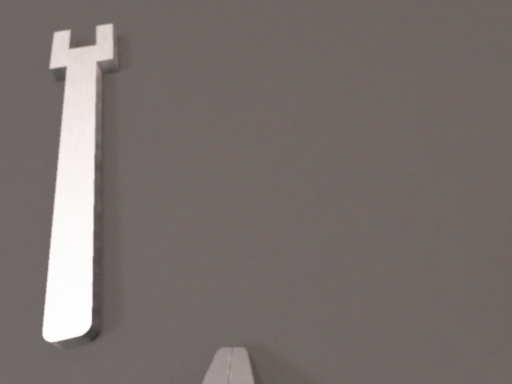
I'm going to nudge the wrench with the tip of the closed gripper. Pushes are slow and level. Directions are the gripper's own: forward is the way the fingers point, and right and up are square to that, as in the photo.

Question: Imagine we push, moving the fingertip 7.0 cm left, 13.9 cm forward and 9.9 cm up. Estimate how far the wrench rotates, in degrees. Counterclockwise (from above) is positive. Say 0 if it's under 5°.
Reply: 0
